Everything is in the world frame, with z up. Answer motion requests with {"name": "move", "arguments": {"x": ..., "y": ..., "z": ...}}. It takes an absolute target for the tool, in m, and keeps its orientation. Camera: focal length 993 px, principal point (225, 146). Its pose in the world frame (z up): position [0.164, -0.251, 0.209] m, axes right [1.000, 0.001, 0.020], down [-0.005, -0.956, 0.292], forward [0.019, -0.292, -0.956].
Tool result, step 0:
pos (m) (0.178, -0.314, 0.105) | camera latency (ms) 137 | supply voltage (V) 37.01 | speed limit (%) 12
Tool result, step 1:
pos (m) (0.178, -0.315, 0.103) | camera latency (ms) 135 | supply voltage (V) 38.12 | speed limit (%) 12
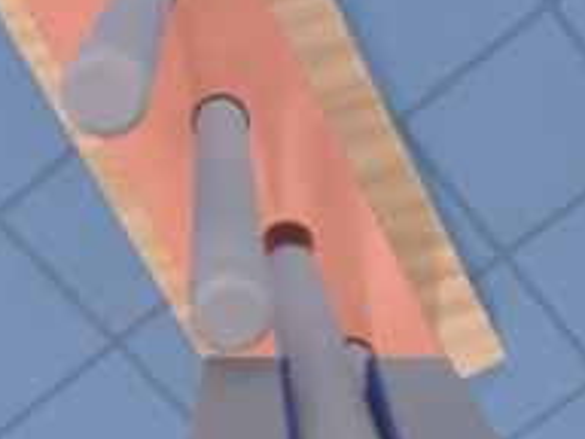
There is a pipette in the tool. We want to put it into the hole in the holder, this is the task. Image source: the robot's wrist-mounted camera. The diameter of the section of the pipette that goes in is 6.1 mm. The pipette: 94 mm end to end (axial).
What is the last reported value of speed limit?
12%
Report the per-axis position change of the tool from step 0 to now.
(0.000, -0.001, -0.002)
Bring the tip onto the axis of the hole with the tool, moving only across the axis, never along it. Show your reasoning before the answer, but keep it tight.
Now at (0.178, -0.315, 0.103)
Move by (0.001, -0.002, 0.000)
x: 0.178 + 0.001 = 0.179
y: -0.315 - 0.002 = -0.317
z: 0.103 + 0.000 = 0.103
Answer: {"name": "move", "arguments": {"x": 0.179, "y": -0.317, "z": 0.103}}
